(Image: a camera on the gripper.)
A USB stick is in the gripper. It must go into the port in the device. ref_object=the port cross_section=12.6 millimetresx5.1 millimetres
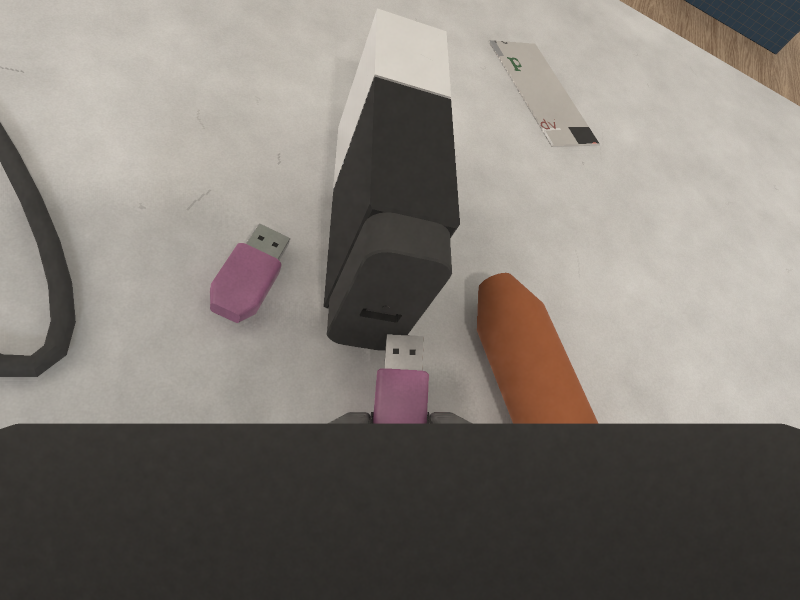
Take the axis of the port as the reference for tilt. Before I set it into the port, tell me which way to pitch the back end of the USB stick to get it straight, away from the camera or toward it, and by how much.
Toward the camera by 10°

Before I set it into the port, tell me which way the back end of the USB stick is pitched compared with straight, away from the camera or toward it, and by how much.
Away from the camera by 10°

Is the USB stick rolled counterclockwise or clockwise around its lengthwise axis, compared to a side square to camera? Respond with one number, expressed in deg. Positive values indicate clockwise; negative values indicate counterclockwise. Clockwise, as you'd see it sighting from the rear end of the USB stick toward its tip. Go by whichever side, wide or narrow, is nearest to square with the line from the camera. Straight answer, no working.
-1

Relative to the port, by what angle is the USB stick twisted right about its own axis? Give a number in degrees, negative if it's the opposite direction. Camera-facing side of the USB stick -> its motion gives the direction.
-19

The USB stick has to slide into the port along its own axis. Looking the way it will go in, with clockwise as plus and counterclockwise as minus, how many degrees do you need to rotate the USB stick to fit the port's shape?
+19°

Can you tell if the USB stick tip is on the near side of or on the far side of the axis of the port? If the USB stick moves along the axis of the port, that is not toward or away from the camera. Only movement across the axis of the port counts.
far side

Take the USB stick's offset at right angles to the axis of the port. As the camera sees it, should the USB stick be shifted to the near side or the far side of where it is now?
the near side

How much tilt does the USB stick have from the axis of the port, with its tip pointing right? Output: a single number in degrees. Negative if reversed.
3

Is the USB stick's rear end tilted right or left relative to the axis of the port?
left

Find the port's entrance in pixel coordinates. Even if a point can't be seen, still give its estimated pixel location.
[380, 315]

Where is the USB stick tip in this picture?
[405, 337]

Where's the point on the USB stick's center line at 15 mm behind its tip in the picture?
[402, 382]

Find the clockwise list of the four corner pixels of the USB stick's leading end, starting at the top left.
[386, 333], [424, 335], [423, 340], [387, 338]

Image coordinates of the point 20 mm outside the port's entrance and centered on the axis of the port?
[379, 374]

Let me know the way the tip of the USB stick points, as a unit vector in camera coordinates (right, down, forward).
[0.06, -0.92, 0.38]

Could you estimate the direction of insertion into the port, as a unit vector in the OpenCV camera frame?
[0.00, -0.85, 0.53]

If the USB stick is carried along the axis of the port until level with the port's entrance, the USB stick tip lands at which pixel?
[405, 333]
